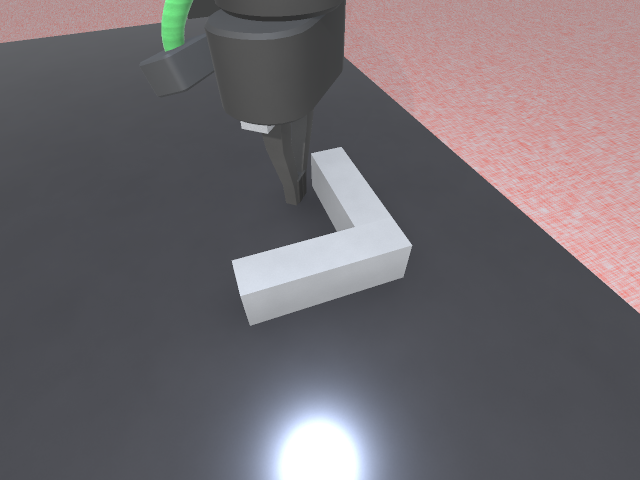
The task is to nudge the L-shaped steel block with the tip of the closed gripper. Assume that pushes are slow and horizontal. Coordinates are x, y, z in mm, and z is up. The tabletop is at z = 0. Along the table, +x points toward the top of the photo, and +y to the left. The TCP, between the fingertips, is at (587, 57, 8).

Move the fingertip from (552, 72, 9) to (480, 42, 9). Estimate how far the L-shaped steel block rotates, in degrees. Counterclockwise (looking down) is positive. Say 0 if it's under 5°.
31
